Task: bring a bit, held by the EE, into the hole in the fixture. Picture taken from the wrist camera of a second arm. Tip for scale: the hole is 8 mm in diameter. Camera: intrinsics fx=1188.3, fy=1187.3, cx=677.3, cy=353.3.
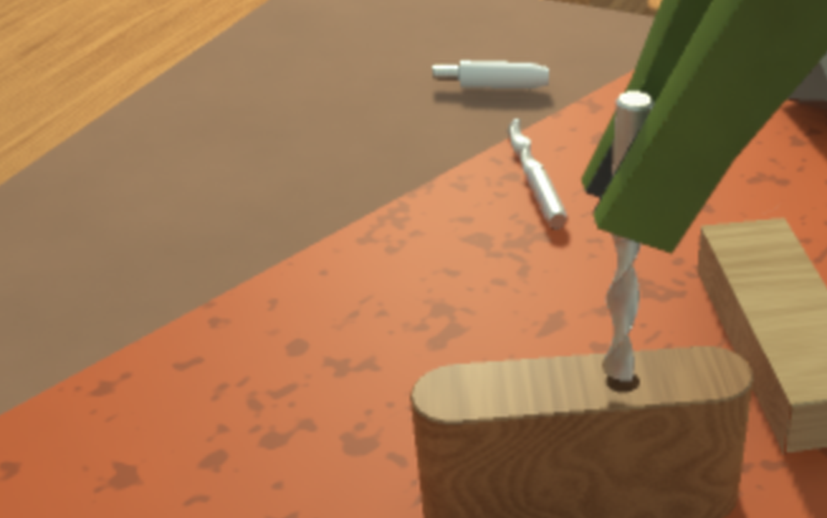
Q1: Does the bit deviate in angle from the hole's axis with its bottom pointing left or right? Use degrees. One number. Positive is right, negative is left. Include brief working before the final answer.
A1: Bottom at (617, 374)
50 mm back along its center line: (630, 178)
If it were straight, that would be at (624, 181)
The difference has a component of 6.1 px right
At about 5.02 px/mm, that's 6.1 / 5.02 = 1.2 mm
Its back end leans asin(1.2 / 50) = 1° that way, so its bottom points left
=> -1
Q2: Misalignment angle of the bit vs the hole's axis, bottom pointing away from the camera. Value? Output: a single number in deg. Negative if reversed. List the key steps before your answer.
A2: If it were straight, the bit would be seen about 50° from end-on
It's seen about 52° from end-on
Its back end leans 52 - 50 = 2° away from the camera, so its bottom points towards the camera
=> -2
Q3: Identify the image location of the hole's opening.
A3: (622, 381)
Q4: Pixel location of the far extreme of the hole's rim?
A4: (622, 370)
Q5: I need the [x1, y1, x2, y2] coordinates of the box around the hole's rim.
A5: [605, 370, 640, 392]
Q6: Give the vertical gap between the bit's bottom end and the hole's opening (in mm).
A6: 4.1 mm
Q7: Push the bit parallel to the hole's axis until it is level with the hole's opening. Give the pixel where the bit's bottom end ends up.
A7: (617, 388)
